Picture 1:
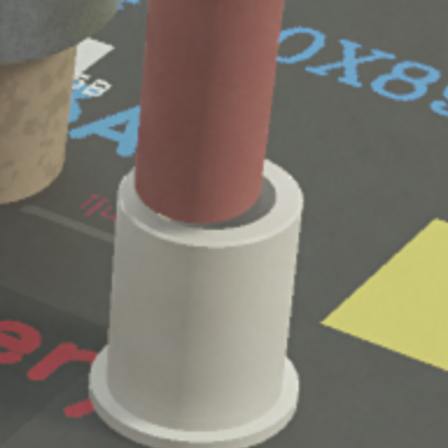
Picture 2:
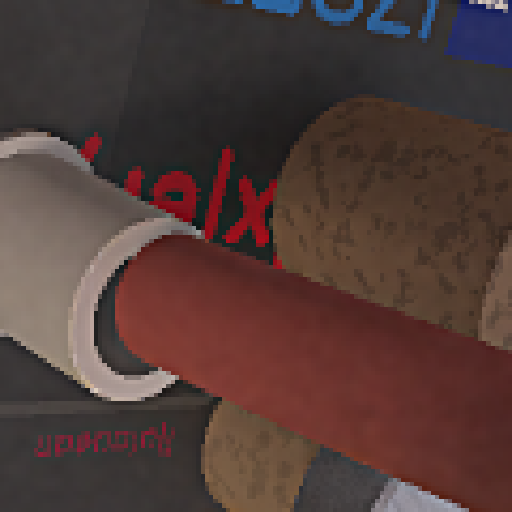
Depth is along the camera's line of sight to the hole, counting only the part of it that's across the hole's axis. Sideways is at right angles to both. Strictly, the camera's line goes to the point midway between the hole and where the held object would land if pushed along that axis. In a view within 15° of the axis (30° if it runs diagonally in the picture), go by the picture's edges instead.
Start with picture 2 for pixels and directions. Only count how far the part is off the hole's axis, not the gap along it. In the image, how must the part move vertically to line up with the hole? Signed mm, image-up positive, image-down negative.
-2.5 mm
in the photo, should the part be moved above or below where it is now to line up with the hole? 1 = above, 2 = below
2
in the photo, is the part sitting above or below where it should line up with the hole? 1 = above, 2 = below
1
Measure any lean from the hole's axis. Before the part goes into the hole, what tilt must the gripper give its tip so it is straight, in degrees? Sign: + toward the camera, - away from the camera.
+6°
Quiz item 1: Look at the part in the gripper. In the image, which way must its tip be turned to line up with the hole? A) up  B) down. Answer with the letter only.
A
